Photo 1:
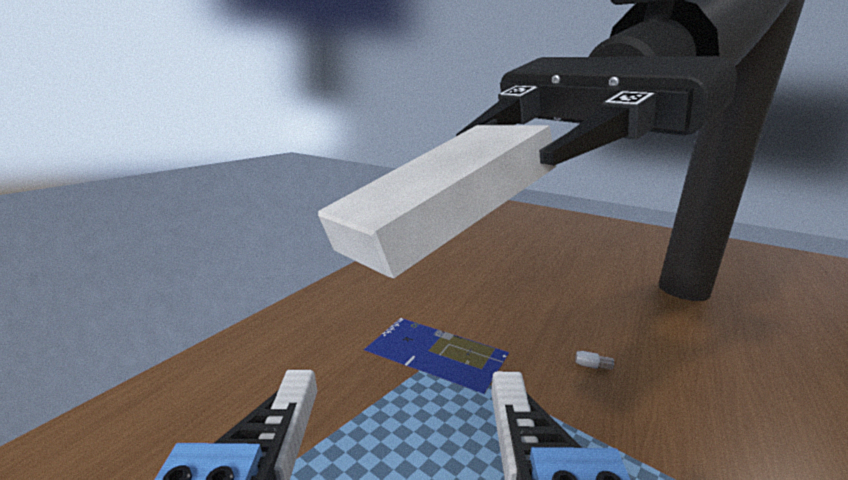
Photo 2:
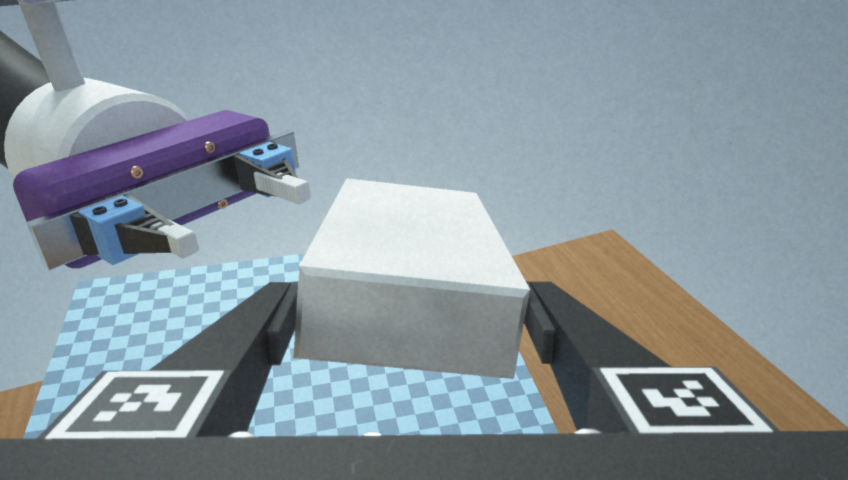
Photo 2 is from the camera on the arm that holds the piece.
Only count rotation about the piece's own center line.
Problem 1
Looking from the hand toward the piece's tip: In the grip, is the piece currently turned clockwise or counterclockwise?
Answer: Clockwise
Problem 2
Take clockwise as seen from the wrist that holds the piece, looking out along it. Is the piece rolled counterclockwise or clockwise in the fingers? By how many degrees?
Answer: Clockwise, 6°
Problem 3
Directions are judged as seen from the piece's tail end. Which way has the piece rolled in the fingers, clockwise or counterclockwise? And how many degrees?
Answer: Clockwise, 6°
